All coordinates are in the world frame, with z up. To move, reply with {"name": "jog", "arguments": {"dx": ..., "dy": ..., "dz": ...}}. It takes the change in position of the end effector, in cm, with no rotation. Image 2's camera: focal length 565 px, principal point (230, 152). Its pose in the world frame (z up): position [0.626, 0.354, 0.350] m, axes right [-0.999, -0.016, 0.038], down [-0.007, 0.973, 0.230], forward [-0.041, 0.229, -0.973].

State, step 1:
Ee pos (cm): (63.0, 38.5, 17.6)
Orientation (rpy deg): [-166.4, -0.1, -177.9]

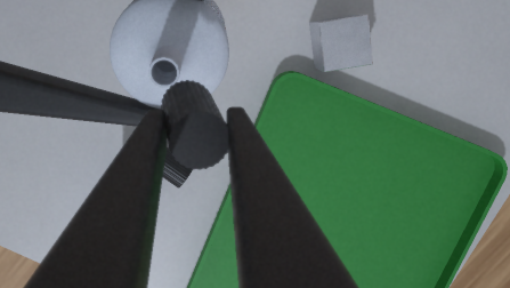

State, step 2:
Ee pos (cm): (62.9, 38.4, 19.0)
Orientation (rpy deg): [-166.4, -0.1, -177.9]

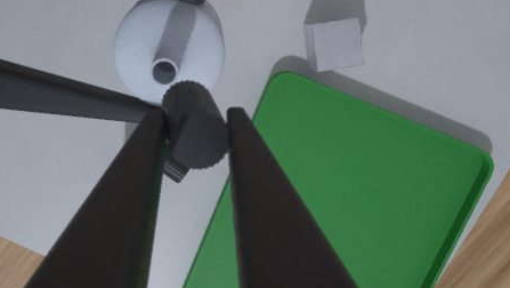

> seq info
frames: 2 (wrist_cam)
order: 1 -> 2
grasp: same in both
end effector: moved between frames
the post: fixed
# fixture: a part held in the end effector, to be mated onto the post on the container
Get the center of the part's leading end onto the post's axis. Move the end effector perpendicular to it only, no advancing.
{"name": "jog", "arguments": {"dx": 0.9, "dy": -0.2, "dz": 0.0}}

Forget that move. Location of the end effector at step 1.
(63.0, 38.5, 17.6)

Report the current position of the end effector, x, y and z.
(62.9, 38.4, 19.0)
